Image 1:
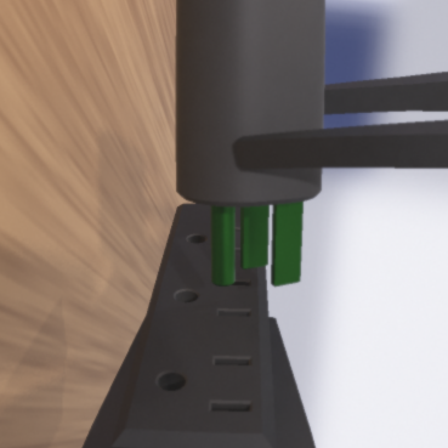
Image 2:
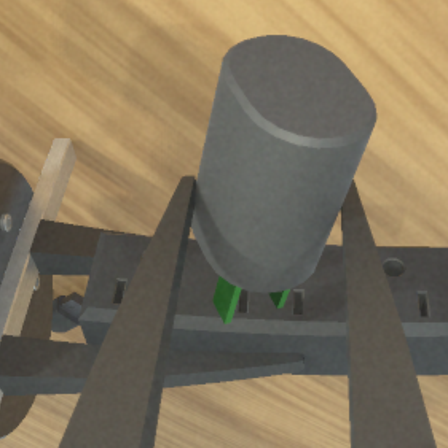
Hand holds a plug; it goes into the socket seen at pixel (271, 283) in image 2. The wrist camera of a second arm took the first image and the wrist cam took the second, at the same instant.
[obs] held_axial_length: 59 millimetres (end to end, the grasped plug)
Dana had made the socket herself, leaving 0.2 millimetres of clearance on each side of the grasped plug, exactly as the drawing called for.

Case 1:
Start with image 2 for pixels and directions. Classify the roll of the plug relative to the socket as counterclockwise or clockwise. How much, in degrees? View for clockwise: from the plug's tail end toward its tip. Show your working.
Across its tip, its midline runs from [208, 294] to [265, 279]
Matched to the socket, that would run from [205, 281] to [269, 292]
So it's rolled about 29° counterclockwise
Answer: counterclockwise, 29°
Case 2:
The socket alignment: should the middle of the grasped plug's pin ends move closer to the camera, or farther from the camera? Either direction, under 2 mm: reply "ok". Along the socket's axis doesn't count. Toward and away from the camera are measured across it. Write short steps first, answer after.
Image 2: tip at [237, 287], socket at [271, 283]
Image 1: tip at [248, 279], socket at [212, 296]
Let g be the gap along the axis, d the offset away from image 2's camera, and s the offset to the right in image 2
s ≈ -7.7 mm
In image 2 it looks -1.0 mm out along the axis: 0.59 g + 0.81 d + 0.03 s = -1.0
In image 1 it looks 3.5 mm out along the axis: 0.85 g + 0.53 s = 3.5
Solving: g = 8.9 mm, d = -7.4 mm
Answer: farther
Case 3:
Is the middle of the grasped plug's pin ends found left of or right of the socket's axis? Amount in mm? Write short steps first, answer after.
Tip at [237, 287], socket at [271, 283]
Gap along the axis ≈ 9.0 mm
Pushed straight in, it lands at [238, 309]
Its miss has a component of 33.2 px left
Scale that way ≈ 4.3 px/mm
Offset = 33.2 / 4.3 = 7.7 mm
Answer: left, 7.7 mm
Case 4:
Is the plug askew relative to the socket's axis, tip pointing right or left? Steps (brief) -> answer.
Tip at [237, 287]
50 mm back along its center line: [289, 120]
If it were straight, that would be at [231, 115]
The difference has a component of 57.7 px right
At about 5.79 px/mm, that's 57.7 / 5.79 = 10.0 mm
Its tail end leans asin(10.0 / 50) = 12° that way, so its tip points left
Answer: left
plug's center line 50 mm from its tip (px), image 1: [251, 32]
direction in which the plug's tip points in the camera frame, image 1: [-0.01, 0.97, 0.24]
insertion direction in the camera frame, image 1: [-0.02, 0.90, 0.43]
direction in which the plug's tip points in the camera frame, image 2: [-0.25, 0.78, 0.57]
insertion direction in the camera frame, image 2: [-0.05, 0.80, 0.59]
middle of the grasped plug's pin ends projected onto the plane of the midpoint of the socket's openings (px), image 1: [247, 314]
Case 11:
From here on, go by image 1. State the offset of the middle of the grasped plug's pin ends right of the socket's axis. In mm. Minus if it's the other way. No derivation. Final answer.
7.8
